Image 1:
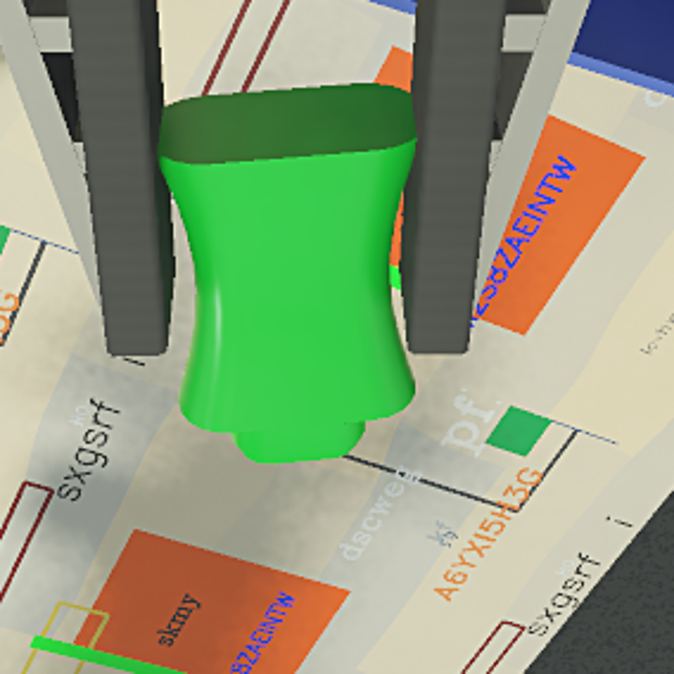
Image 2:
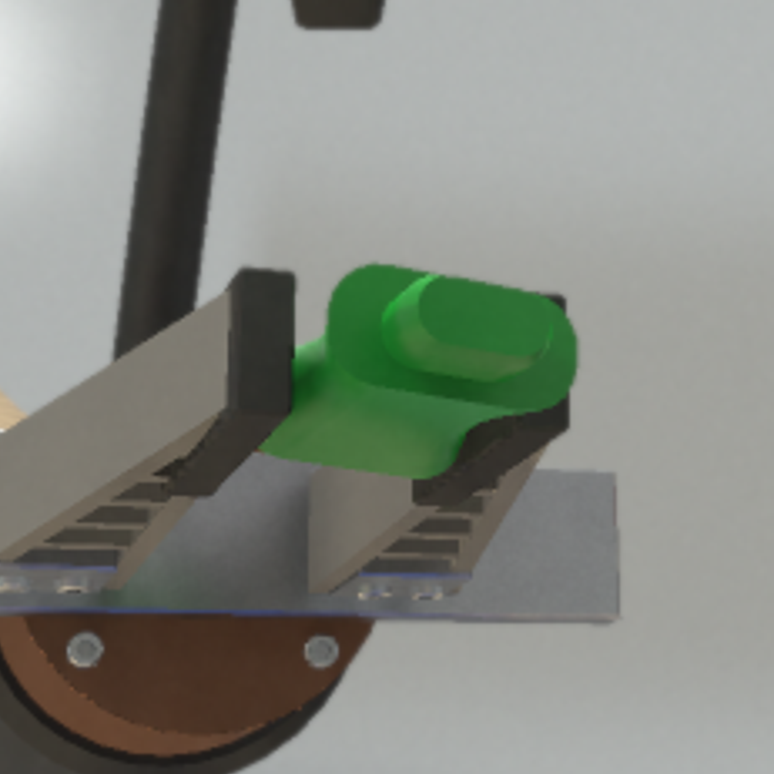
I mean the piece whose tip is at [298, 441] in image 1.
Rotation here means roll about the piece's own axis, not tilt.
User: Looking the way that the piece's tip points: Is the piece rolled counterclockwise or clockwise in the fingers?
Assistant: counterclockwise
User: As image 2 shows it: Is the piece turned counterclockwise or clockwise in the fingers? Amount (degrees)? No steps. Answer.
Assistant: 5.5 degrees clockwise
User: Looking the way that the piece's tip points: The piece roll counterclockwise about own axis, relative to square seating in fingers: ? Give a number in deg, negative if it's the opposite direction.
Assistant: 5.5
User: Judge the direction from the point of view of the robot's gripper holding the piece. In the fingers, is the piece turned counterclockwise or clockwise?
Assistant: counterclockwise
